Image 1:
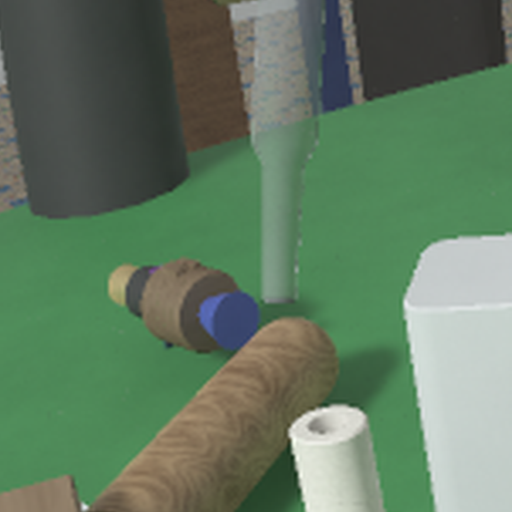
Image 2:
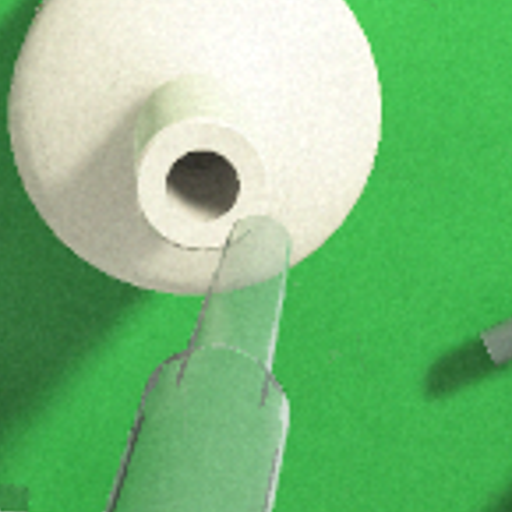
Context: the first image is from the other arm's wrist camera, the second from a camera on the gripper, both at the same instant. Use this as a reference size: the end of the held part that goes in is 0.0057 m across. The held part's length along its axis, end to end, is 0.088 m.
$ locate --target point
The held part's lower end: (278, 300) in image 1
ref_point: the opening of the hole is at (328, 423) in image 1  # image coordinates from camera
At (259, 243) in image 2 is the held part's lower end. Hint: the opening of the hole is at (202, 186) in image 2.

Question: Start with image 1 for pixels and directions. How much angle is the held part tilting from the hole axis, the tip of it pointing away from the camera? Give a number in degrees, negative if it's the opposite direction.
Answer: -11

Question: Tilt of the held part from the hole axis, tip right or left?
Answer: left

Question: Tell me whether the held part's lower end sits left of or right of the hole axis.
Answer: left

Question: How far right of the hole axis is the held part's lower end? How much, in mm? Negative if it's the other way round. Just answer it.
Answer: -3.6
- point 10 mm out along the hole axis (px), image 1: (316, 360)
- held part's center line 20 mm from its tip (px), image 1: (284, 154)
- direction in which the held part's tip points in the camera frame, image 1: [-0.07, 0.97, 0.23]
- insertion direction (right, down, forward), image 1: [0.09, 0.89, 0.45]
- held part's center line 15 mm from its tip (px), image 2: (230, 353)
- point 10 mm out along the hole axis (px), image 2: (206, 217)
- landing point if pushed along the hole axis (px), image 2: (245, 178)
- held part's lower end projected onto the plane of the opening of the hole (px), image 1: (303, 428)

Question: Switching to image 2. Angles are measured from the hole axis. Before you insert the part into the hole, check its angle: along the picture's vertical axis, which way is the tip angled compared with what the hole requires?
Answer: Up

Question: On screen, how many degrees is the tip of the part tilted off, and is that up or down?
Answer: 13°, up

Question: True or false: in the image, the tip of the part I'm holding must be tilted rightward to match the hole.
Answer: False

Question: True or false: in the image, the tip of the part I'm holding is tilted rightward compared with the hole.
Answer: True

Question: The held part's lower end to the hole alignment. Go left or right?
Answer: left
